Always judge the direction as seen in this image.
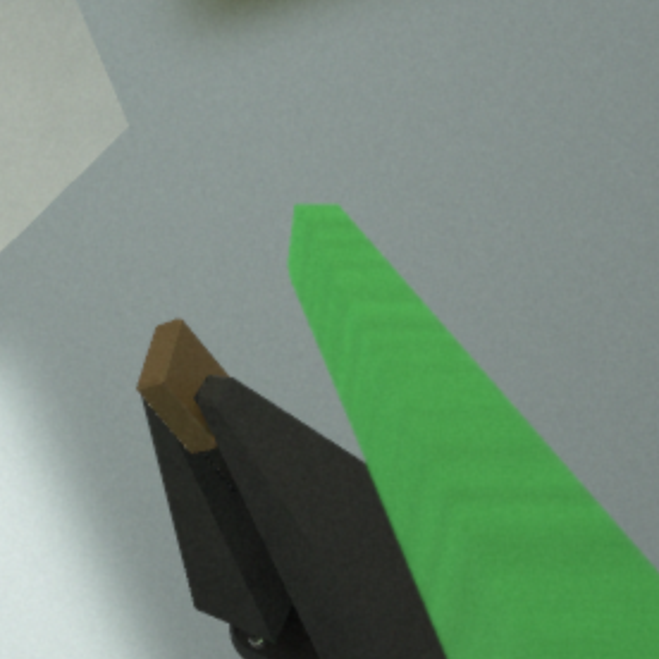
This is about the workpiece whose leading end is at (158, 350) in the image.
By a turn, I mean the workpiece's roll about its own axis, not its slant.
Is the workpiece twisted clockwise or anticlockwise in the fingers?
Anticlockwise
